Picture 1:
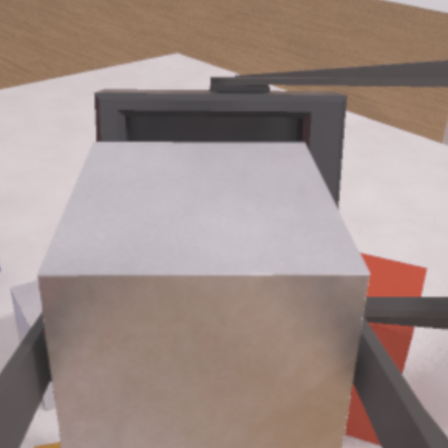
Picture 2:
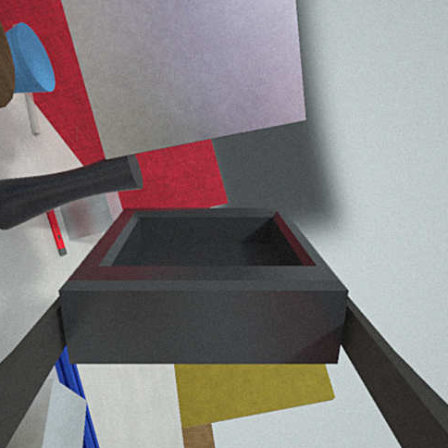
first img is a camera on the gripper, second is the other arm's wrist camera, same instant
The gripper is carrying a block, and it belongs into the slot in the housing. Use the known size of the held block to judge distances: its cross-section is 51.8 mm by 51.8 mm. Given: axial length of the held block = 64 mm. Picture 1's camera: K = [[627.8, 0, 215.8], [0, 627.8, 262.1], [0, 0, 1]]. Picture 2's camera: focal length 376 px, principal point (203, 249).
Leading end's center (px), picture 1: (199, 237)
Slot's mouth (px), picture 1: (213, 205)
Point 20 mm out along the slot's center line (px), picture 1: (214, 222)
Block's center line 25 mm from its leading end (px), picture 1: (200, 286)
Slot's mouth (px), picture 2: (206, 232)
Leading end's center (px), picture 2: (203, 132)
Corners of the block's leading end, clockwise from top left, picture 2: (106, 159), (138, 140), (271, 113), (305, 120)
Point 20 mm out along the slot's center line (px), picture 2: (206, 172)
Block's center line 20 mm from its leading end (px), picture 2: (191, 63)
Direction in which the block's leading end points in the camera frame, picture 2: [0.19, 0.91, 0.36]
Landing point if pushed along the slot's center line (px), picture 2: (203, 228)
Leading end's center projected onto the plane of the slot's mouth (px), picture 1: (199, 208)

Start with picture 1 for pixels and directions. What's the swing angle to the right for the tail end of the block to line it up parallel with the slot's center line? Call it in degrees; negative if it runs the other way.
-1.0

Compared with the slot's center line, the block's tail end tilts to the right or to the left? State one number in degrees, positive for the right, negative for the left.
1.0

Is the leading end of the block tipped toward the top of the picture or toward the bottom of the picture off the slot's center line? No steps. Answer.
Up

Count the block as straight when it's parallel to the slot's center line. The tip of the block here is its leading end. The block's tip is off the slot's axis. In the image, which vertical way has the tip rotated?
Up

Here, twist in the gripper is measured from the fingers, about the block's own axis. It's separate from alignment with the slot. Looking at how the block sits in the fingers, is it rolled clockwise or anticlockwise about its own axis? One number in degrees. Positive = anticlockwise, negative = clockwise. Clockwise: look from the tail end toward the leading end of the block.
-0.1

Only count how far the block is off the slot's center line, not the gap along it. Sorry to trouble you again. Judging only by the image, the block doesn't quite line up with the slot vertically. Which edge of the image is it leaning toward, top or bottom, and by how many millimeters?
Bottom, 1 mm

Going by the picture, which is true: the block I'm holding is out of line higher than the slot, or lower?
lower

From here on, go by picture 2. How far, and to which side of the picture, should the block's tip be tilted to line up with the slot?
10.8° to the left
